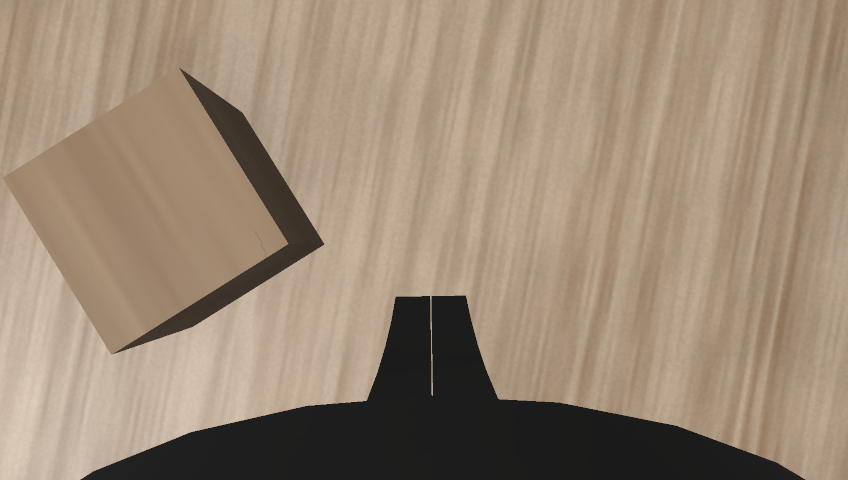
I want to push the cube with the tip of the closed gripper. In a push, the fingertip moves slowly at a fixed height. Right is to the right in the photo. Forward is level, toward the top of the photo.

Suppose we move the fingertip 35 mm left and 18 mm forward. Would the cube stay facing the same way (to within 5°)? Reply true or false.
false

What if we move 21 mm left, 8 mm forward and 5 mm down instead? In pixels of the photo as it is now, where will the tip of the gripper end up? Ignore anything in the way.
[317, 273]

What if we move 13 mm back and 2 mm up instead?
[431, 396]

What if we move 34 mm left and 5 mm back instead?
[242, 350]
